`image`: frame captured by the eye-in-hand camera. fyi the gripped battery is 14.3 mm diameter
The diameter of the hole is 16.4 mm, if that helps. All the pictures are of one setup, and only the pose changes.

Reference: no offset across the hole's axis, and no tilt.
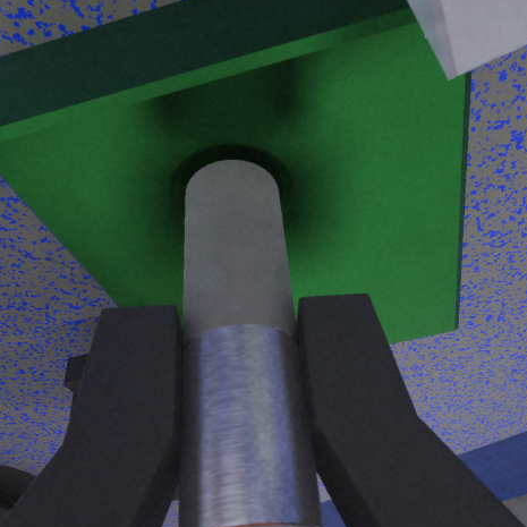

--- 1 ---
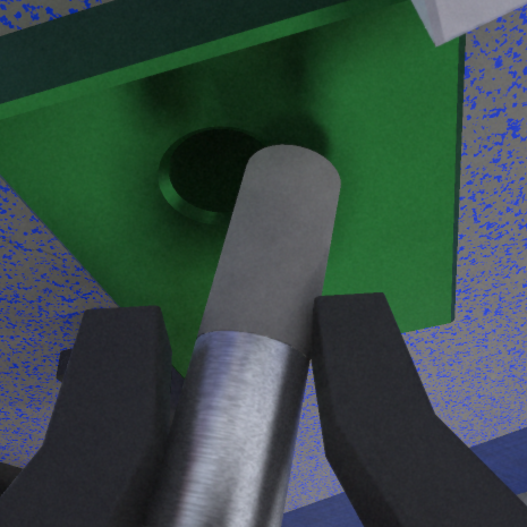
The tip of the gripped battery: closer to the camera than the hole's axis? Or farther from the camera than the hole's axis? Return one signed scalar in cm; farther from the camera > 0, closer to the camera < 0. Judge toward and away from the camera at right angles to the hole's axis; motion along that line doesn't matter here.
-0.1

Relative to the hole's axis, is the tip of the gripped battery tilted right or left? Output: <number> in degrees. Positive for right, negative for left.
17
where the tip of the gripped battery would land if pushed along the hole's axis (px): (291, 168)
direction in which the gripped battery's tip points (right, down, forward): [0.18, -0.87, 0.46]

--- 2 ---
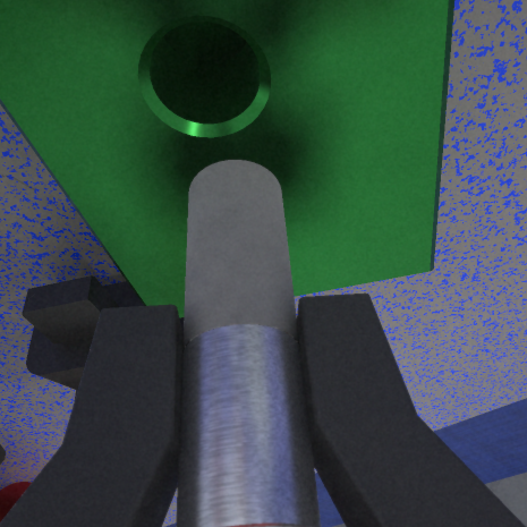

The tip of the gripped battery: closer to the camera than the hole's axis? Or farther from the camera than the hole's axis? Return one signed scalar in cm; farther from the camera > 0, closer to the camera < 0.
1.2

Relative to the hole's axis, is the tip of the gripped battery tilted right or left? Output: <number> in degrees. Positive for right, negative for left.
1
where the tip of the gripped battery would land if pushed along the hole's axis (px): (233, 151)
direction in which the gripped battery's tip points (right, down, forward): [-0.09, -0.80, 0.60]

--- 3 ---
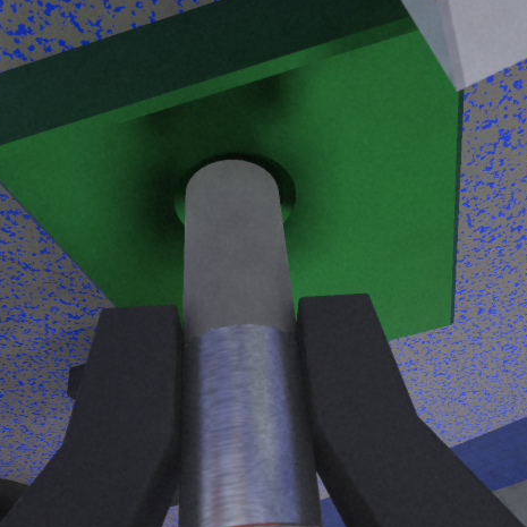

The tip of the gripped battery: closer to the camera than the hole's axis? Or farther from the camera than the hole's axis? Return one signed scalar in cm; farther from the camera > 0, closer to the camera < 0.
-0.2

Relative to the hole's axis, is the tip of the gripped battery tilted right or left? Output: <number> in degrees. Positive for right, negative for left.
3
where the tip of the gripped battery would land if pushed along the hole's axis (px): (232, 192)
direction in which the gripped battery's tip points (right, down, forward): [-0.10, -0.80, 0.60]
